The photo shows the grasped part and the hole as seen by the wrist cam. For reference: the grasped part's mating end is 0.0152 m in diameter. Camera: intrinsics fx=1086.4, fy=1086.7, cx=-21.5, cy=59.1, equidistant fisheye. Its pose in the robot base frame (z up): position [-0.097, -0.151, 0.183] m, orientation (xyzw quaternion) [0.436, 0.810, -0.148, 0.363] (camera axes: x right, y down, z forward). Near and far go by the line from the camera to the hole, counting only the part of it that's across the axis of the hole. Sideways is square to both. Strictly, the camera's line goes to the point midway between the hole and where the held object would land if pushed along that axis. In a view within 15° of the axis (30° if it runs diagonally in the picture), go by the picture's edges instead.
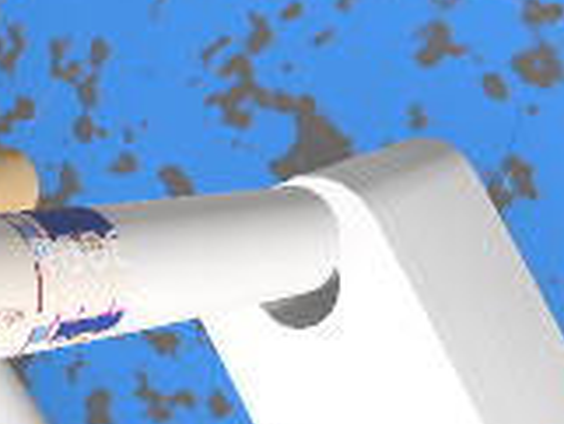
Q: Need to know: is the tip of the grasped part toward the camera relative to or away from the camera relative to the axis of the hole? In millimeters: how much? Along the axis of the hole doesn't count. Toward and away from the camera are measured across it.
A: 9.4 mm toward
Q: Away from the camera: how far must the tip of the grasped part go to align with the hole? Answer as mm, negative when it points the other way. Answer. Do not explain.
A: 9.4
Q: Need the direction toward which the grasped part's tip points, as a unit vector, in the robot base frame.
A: [0.03, 0.14, -0.99]
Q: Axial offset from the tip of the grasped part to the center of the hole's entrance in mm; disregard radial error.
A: 9.0 mm
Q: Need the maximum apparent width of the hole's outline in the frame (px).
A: 103
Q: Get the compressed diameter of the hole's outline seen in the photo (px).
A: 87
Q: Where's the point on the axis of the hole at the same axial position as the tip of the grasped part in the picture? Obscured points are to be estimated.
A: [263, 293]
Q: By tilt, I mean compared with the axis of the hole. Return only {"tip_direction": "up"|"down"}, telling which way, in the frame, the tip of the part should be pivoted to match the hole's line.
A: {"tip_direction": "up"}
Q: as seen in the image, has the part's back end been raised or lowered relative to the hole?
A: it's been raised.
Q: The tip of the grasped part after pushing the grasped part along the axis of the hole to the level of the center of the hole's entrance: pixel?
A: [328, 225]
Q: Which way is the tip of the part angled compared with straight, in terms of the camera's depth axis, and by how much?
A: Toward the camera, 2°
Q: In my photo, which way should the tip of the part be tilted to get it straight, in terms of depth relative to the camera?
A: Away from the camera
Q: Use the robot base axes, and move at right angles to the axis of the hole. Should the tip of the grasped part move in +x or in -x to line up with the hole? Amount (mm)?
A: 10.7 mm +x
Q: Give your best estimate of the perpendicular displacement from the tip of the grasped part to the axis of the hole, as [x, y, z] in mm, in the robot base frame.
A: [10.7, 0.1, 0.0]
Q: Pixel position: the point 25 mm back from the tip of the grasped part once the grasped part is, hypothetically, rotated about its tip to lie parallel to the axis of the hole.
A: [199, 280]
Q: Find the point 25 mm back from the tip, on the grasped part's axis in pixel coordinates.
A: [184, 258]
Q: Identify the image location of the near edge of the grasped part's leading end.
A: [336, 220]
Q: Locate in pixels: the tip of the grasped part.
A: [299, 238]
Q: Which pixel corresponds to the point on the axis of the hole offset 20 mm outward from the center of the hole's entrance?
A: [221, 312]
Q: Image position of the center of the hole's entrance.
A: [293, 278]
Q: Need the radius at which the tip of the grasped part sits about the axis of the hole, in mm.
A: 10.7
